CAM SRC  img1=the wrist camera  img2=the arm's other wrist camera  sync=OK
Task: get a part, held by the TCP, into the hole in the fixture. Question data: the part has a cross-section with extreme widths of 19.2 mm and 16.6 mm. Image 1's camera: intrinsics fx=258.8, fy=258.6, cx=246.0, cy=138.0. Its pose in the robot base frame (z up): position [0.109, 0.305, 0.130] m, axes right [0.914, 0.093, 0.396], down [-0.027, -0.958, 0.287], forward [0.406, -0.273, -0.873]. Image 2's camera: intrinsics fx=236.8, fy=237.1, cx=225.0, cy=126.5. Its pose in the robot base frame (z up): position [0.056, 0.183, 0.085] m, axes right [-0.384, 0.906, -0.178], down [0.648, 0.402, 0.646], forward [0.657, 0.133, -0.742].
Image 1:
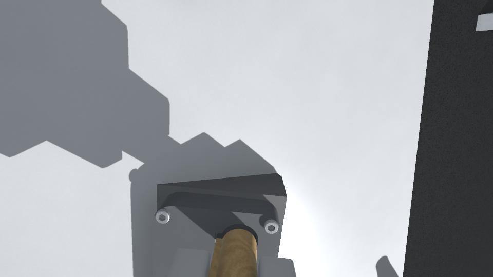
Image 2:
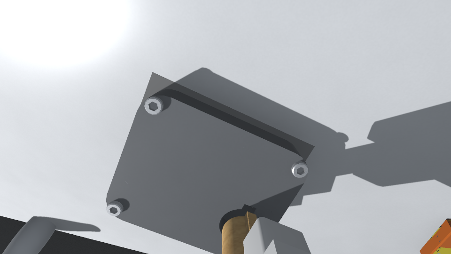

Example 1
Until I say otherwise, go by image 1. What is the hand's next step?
It's lined up and straight, so guide it straight in.
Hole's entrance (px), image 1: (239, 240)
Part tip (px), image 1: (239, 244)
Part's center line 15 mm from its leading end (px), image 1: (237, 267)
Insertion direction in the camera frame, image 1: [0.03, -0.27, 0.96]
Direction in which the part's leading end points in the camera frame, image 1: [0.03, -0.27, 0.96]
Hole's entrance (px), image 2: (239, 226)
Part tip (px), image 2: (240, 231)
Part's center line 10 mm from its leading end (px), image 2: (242, 249)
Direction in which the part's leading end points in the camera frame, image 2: [0.00, -0.31, 0.95]
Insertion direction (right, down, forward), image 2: [0.00, -0.31, 0.95]
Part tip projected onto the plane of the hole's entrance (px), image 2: (240, 226)
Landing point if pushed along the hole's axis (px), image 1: (239, 239)
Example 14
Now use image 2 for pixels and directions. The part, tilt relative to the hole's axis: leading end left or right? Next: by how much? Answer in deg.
0 degrees
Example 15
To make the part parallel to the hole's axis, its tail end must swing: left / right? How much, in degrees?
0 degrees
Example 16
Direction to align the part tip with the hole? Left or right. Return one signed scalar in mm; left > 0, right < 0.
0
